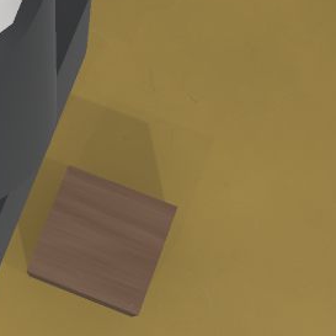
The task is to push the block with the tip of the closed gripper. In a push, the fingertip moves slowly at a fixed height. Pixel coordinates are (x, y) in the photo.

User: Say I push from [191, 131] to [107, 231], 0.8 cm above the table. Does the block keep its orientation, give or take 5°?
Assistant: Yes
